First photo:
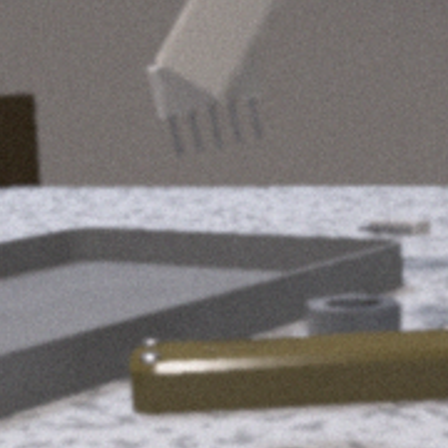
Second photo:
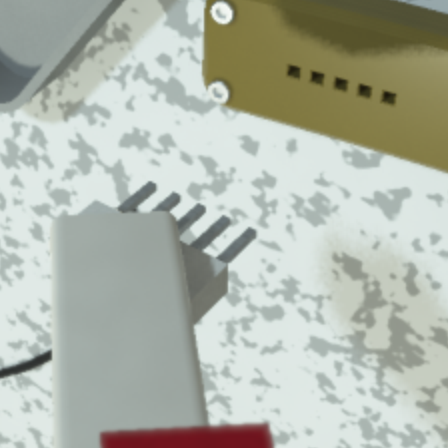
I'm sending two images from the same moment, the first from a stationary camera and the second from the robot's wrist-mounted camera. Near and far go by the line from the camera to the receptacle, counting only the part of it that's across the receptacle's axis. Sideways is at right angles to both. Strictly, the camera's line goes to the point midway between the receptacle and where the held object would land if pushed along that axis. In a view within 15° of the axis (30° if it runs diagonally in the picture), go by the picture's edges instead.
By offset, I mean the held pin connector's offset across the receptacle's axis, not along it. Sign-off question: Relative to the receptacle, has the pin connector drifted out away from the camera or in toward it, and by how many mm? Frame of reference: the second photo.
Out away from the camera, 3.0 mm

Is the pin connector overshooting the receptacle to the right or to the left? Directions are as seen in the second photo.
left

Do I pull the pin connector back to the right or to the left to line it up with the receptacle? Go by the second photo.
right

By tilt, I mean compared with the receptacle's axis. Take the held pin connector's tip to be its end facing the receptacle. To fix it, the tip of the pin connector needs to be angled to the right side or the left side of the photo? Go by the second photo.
It needs to be angled to the left side.

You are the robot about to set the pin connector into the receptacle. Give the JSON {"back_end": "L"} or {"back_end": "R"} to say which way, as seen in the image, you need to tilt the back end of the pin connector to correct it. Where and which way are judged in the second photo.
{"back_end": "R"}

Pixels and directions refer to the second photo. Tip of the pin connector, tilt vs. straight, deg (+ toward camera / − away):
9.3°

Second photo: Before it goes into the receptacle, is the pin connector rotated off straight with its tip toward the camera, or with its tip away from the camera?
It's rotated with its tip toward the camera.
